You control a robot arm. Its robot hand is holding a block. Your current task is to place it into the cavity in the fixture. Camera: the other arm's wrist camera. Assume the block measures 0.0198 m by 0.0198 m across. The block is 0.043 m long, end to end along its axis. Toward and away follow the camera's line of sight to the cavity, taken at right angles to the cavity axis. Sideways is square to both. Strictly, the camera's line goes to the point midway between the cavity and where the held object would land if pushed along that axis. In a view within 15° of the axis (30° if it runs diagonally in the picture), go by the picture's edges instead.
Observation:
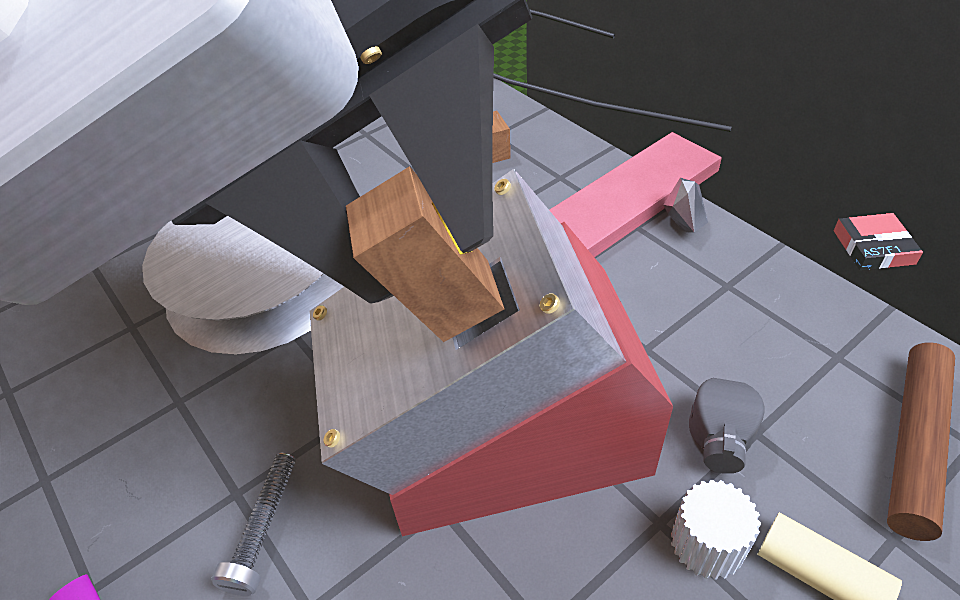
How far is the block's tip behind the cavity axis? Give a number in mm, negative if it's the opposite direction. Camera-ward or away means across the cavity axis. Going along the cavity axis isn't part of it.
+1
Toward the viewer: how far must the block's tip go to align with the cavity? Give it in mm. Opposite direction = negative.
+1
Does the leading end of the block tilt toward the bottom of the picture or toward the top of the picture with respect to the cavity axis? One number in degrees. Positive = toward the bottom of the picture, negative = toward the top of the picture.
+5
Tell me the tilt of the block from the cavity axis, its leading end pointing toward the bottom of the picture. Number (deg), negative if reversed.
+5
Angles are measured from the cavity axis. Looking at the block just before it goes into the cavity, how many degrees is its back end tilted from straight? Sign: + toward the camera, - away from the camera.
+2°
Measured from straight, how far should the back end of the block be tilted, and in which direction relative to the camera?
2°, away from the camera
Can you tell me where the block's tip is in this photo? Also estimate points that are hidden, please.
(466,300)
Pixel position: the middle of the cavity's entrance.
(478,302)
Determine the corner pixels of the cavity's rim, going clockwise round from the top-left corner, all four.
(443,295), (499,259), (517,309), (457,346)
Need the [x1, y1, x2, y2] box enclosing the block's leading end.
[431, 260, 504, 342]
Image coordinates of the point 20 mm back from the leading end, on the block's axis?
(430,262)
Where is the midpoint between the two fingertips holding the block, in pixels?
(434,271)
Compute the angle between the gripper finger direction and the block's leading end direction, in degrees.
46
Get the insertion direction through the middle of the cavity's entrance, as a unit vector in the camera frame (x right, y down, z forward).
[0.55, 0.48, 0.69]
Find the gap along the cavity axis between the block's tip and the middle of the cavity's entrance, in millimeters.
3
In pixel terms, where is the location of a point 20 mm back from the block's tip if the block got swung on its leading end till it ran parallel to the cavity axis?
(424,265)
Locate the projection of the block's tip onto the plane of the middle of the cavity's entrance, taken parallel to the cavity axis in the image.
(472,306)
